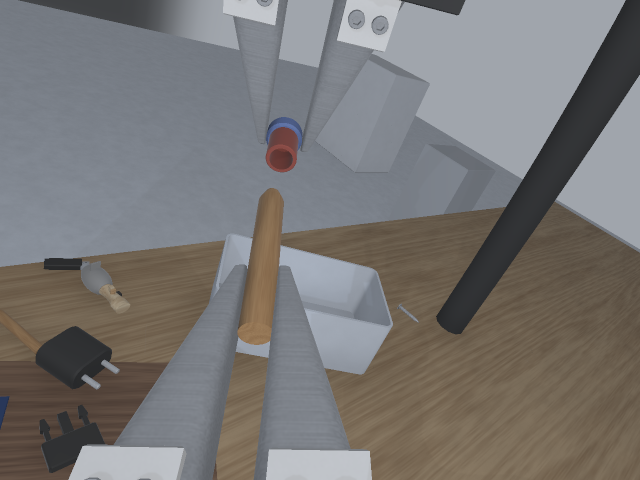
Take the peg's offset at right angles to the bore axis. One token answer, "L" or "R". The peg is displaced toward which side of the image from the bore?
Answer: L

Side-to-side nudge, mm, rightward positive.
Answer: 1.2 mm

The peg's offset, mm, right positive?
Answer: -1.2 mm

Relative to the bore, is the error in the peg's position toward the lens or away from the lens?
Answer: Toward the lens

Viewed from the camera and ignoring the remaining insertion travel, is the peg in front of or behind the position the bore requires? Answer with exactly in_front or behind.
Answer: in_front
